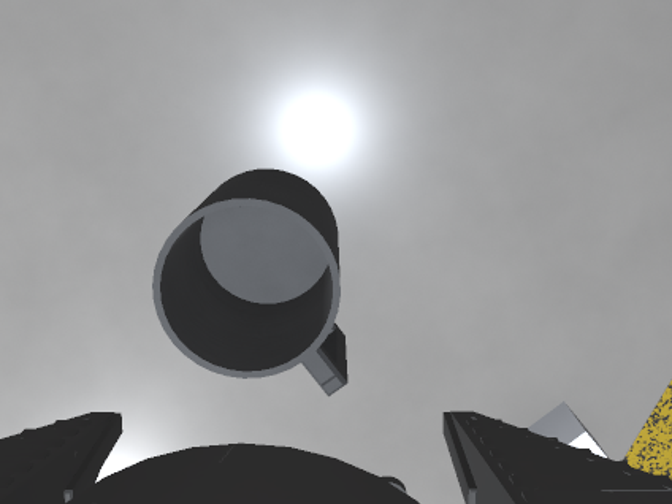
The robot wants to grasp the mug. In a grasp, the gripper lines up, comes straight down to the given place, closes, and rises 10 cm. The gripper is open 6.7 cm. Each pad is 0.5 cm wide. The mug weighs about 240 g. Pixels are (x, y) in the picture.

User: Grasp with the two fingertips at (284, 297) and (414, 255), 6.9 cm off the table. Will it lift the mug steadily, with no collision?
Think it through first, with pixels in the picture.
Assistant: Way in: clear.
The fingers overlap it by 2.1 cm from their tips.
Width at the pads: 0.6 cm
Once gripped, the pads press on it about 5° from head-on.
Weight: about 240 g
Center of mass: (266, 265), 3.8 cm horizontally from the middle of where it's gripped
The pads can hold that.
Answer: Yes.
